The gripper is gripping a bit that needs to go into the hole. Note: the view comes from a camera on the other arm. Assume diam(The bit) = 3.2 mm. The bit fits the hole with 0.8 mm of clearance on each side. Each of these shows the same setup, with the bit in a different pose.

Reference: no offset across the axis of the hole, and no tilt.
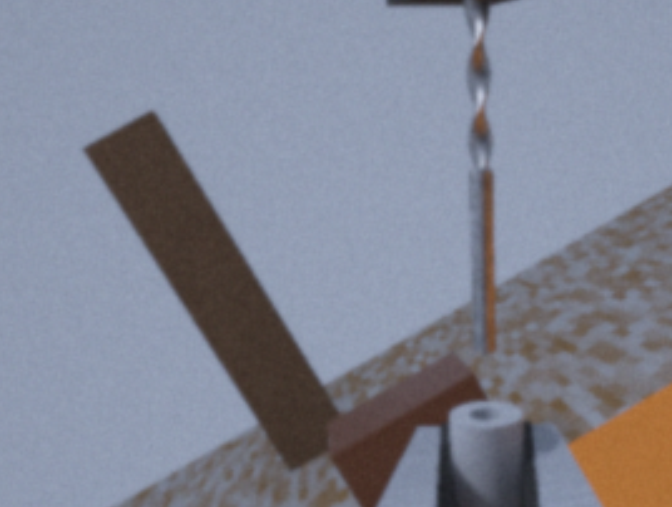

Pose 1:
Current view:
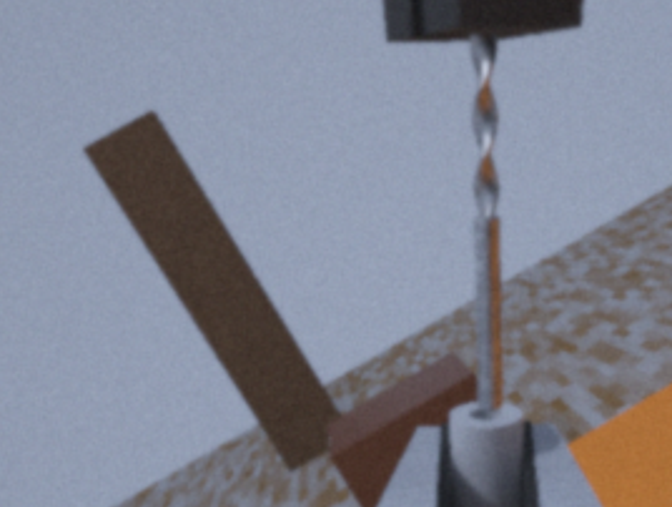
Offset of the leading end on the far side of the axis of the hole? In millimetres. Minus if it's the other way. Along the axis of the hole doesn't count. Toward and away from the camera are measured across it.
-8.7

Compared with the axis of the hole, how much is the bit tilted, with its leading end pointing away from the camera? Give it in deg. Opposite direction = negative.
0

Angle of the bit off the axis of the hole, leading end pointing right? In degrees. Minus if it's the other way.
0

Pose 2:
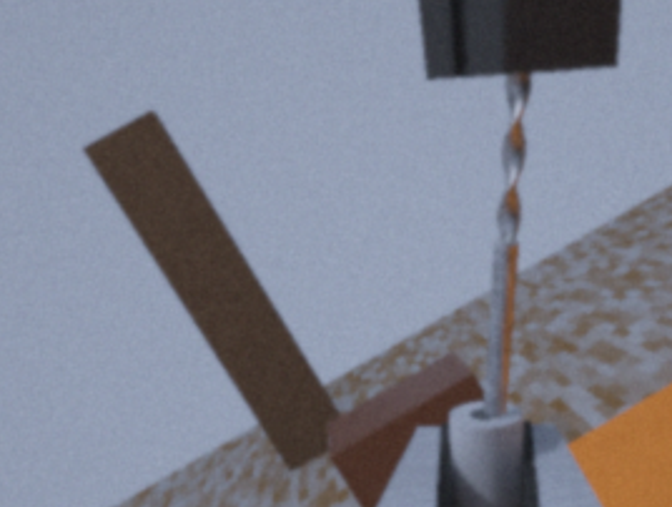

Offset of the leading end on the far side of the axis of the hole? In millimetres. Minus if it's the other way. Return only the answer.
-0.4

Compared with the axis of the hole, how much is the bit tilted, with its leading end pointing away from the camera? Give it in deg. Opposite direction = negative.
5

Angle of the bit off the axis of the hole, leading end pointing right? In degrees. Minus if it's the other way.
-5

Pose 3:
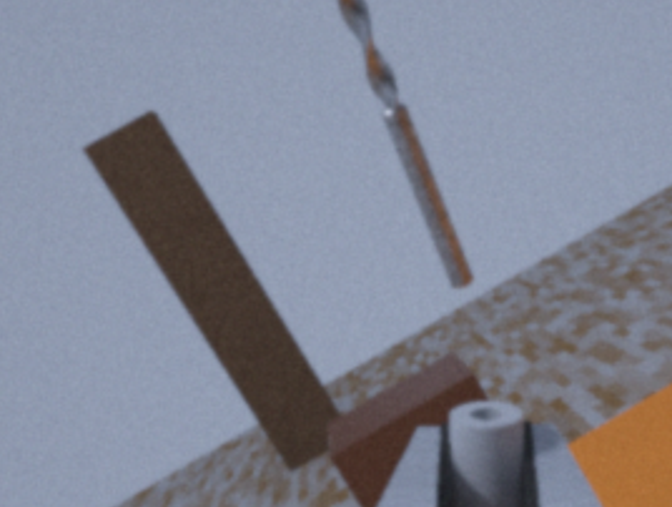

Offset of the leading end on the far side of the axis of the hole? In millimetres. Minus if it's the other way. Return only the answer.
-0.1

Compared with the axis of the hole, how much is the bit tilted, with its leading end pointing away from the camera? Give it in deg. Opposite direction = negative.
12

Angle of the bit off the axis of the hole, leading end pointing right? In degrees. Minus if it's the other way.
18

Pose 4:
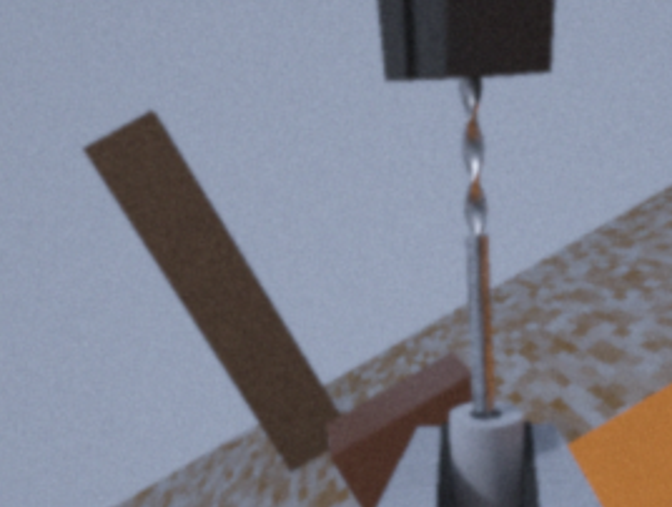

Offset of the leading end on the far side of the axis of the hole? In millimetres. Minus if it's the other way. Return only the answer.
0.5

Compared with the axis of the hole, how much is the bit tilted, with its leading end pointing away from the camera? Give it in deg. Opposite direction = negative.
-7

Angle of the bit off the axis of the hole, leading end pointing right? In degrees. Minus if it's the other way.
1

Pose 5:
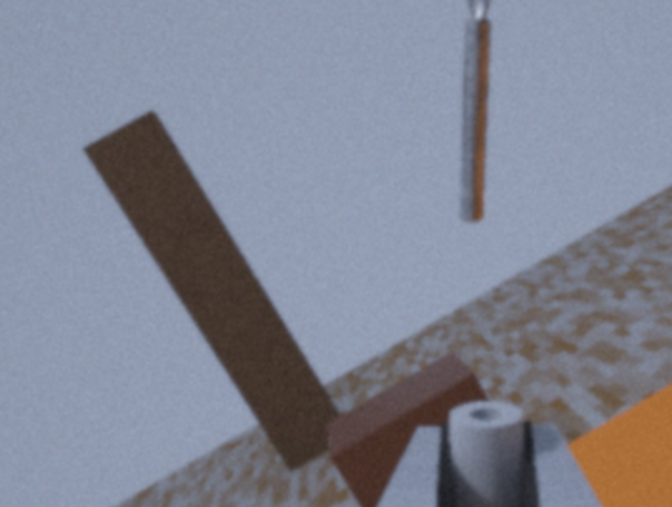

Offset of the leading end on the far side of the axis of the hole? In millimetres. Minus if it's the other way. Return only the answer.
1.6

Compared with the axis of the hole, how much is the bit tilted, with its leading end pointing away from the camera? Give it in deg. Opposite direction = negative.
6

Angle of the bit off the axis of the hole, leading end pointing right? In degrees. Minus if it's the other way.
-3

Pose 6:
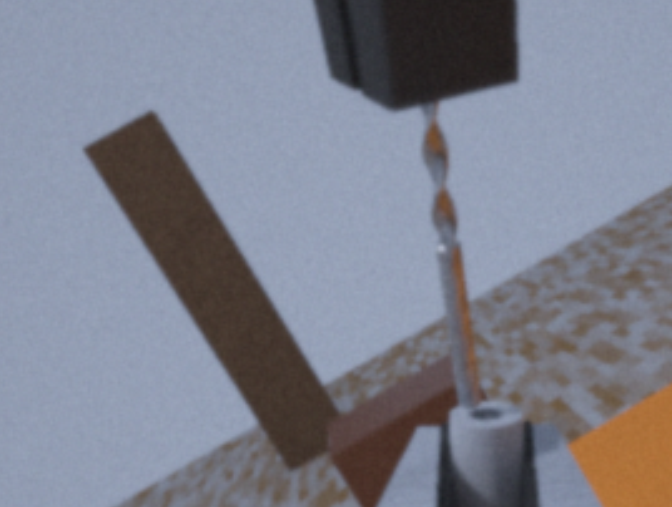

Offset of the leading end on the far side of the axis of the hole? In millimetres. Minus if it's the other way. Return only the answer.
0.2

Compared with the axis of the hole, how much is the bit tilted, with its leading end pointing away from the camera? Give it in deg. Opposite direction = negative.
14

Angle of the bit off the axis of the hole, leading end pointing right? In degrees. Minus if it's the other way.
5

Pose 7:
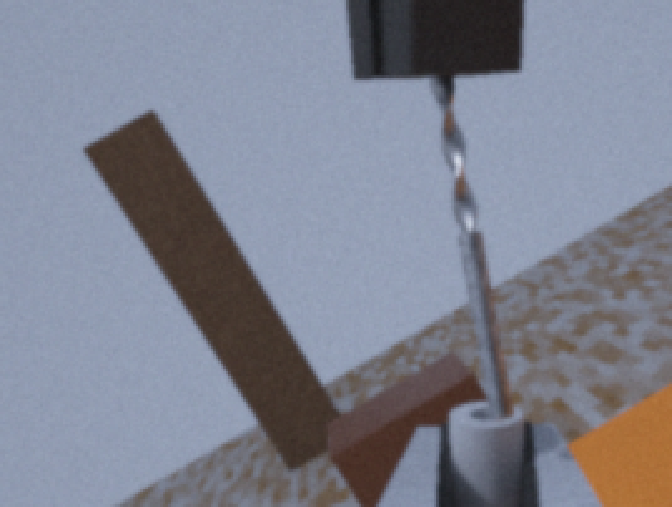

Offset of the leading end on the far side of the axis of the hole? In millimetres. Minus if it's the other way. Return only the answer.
-6.5

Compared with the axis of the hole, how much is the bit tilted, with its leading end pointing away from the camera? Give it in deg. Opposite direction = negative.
-12

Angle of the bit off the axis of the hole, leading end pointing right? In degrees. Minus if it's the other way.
9
